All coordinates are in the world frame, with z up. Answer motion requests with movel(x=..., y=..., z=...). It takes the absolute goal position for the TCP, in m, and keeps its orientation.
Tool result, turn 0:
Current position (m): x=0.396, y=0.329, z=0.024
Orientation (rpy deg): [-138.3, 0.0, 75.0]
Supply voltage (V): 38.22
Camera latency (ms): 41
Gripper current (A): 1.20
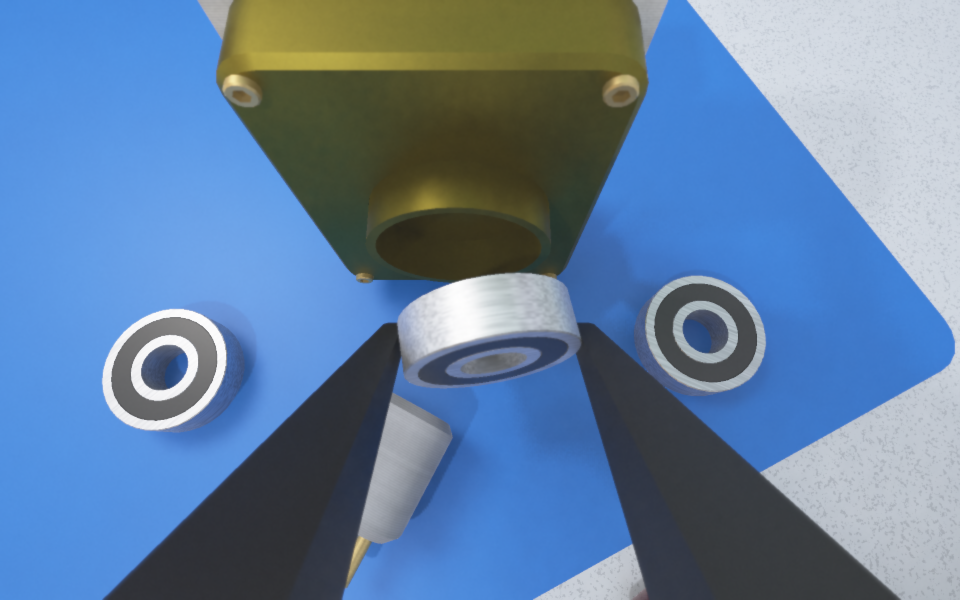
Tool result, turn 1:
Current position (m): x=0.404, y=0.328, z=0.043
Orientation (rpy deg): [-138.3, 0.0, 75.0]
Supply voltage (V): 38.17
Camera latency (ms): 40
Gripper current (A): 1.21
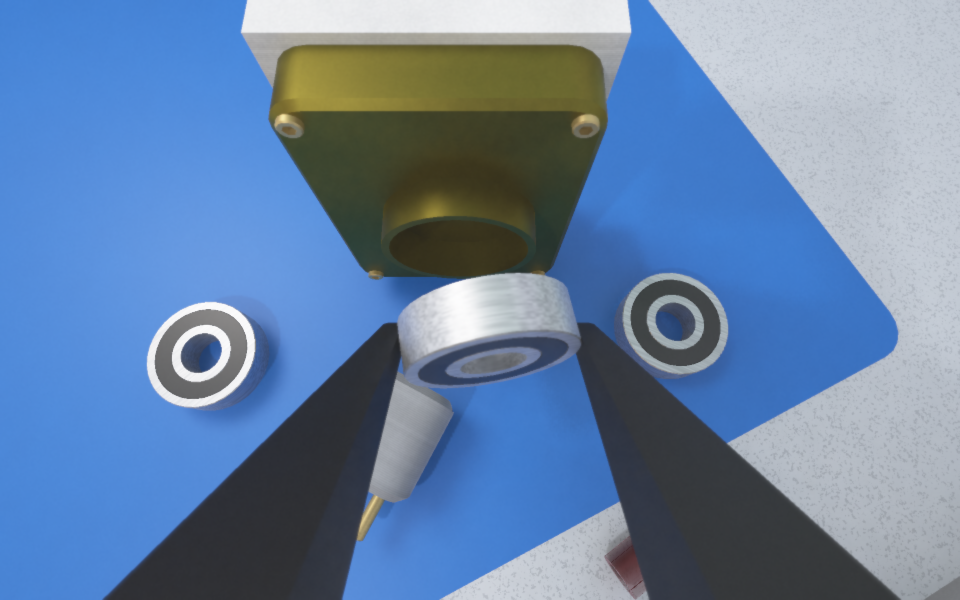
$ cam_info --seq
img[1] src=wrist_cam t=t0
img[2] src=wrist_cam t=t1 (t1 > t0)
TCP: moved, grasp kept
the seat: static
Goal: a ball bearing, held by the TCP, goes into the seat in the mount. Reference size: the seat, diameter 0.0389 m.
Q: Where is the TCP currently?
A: x=0.404, y=0.328, z=0.043
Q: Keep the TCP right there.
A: movel(x=0.404, y=0.328, z=0.043)
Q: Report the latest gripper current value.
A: 1.21 A
